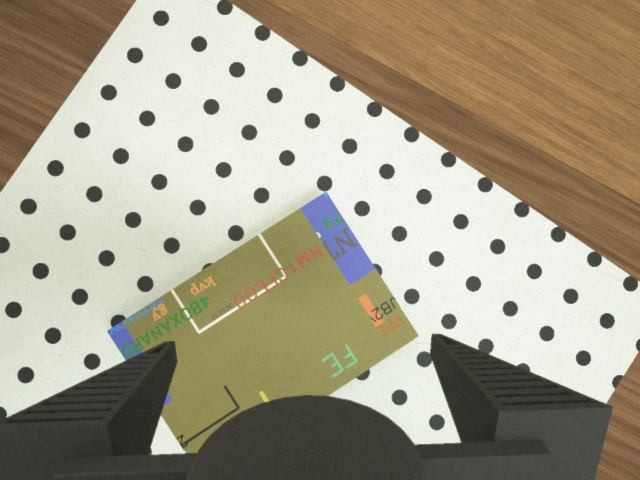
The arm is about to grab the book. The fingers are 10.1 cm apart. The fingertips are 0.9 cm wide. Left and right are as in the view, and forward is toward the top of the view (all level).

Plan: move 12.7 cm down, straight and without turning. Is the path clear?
Yes.

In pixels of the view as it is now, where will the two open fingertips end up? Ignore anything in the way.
(229, 308) and (377, 304)

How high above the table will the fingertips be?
3.5 cm

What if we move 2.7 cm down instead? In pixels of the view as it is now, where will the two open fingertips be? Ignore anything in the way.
(193, 337) and (413, 331)
